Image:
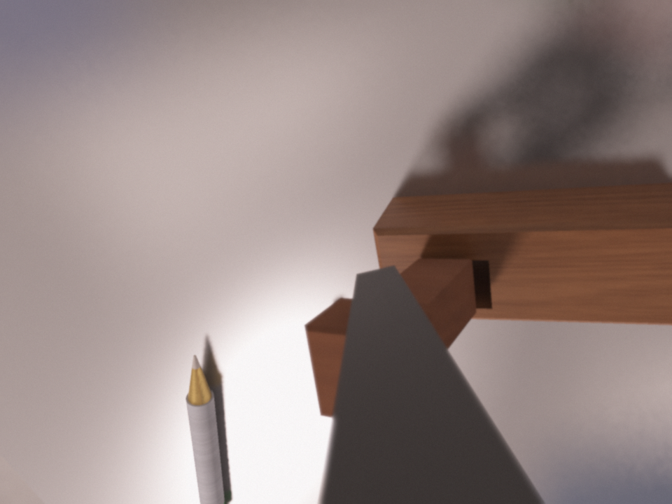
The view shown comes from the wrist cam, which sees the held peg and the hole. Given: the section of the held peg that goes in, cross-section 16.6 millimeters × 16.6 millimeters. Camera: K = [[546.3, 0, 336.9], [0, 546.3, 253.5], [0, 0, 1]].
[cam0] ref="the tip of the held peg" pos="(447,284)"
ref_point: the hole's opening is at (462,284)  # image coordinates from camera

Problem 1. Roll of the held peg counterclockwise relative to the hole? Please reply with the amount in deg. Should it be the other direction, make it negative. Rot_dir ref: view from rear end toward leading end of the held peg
2

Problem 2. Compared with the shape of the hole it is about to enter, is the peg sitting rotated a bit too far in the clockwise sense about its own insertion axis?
No

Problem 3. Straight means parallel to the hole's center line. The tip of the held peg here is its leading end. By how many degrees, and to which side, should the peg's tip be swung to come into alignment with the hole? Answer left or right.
12 degrees, left

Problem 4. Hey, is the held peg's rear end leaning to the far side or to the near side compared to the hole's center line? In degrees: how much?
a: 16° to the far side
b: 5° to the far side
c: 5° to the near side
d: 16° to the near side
c
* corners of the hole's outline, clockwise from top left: (431,260), (488,260), (492,309), (437,307)
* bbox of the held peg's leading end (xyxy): [421, 259, 475, 310]
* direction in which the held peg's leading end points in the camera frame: [0.50, -0.30, 0.81]
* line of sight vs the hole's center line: 31°
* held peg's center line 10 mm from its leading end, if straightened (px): (442,301)
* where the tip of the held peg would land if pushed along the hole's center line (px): (449,280)
